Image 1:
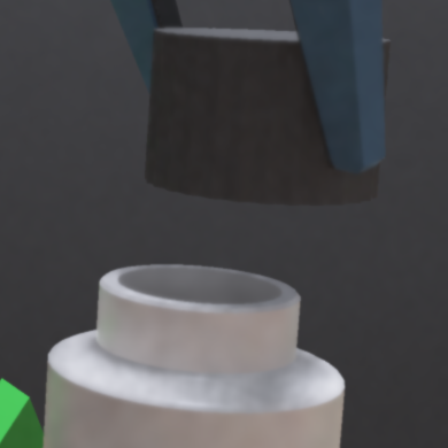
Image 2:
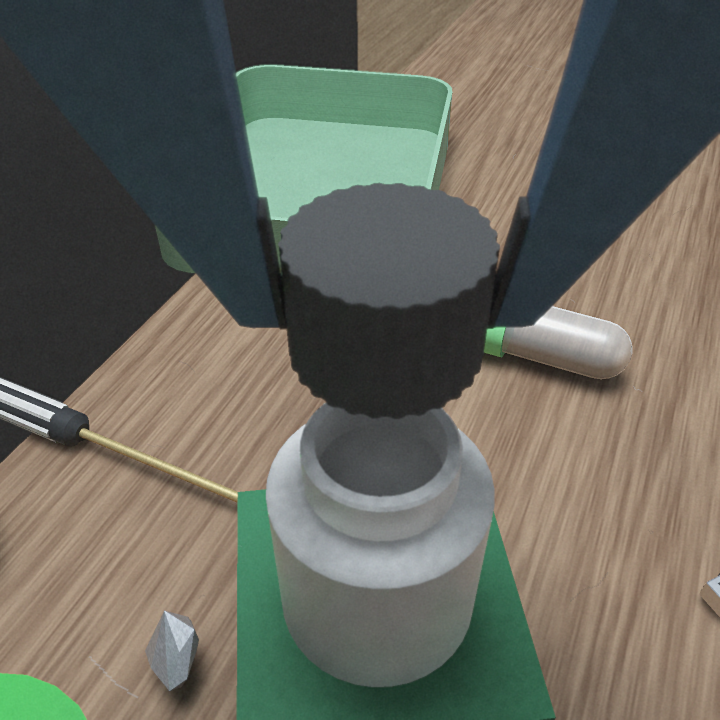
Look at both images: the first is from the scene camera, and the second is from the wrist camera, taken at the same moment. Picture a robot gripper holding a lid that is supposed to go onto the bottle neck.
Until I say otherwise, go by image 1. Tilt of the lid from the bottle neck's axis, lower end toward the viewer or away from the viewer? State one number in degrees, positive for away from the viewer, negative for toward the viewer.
0.0
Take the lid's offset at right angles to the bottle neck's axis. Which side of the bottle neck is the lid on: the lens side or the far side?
the far side
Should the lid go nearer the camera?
Yes
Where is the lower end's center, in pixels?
[258, 186]
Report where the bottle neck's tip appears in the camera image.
[198, 285]
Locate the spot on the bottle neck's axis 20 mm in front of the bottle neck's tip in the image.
[206, 175]
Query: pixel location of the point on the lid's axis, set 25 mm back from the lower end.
[269, 48]
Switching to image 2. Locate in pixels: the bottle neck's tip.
[381, 441]
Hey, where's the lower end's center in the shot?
[385, 347]
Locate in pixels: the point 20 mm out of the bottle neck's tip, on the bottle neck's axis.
[382, 376]
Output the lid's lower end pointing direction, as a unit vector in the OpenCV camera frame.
[0.00, 0.73, 0.69]
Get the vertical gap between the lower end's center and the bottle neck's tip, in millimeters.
18.0 mm
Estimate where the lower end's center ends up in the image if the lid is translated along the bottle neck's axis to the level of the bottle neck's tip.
[384, 405]
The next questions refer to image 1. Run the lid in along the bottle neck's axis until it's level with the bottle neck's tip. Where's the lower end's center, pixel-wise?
[251, 282]
